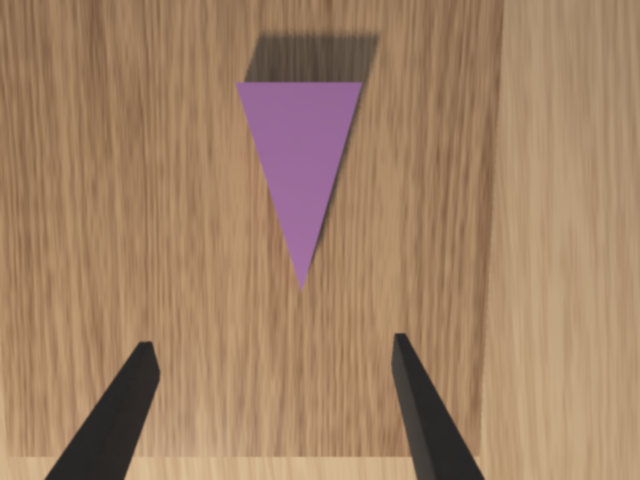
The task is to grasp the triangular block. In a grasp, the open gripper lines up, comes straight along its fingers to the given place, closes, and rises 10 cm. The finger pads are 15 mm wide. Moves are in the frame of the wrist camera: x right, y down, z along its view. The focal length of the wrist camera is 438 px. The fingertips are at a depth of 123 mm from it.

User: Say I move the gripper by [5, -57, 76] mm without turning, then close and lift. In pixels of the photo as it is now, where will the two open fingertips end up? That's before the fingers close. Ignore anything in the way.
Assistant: [229, 186] and [374, 182]

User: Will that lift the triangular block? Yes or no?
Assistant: Yes

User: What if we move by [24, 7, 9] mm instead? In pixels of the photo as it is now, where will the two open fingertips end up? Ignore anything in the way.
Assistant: [249, 372] and [468, 365]

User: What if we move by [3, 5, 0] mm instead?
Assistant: [165, 376] and [401, 367]

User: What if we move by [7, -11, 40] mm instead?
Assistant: [216, 299] and [393, 294]

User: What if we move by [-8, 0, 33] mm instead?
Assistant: [169, 332] and [355, 326]

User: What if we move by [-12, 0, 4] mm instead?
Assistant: [120, 353] and [349, 346]

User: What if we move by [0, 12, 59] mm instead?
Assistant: [209, 348] and [369, 343]

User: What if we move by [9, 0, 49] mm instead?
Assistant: [226, 323] and [394, 318]
